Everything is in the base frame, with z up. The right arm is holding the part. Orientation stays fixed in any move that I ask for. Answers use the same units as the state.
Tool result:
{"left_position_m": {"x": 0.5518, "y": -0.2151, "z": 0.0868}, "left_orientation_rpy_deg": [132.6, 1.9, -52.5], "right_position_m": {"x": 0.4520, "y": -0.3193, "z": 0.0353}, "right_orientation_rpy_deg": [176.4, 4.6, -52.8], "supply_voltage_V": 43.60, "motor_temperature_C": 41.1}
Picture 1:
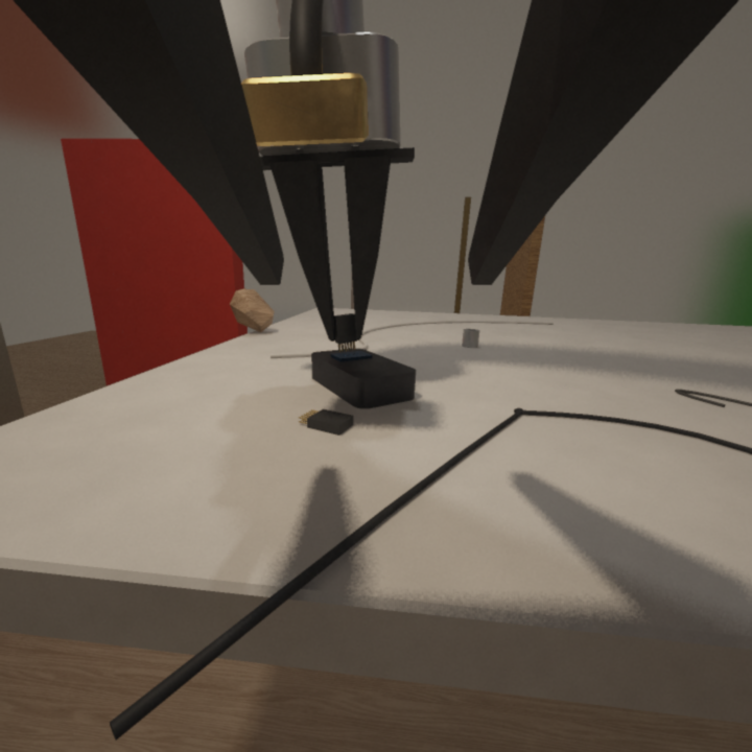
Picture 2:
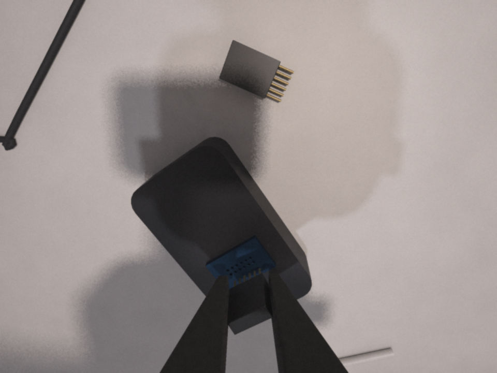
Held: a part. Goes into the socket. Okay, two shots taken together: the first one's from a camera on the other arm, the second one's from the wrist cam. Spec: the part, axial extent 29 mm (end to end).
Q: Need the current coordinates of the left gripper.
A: {"x": 0.5518, "y": -0.2151, "z": 0.0868}
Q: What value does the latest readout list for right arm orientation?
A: [176.4, 4.6, -52.8]
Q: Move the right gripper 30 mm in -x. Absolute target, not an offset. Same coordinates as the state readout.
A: {"x": 0.4220, "y": -0.3193, "z": 0.0353}
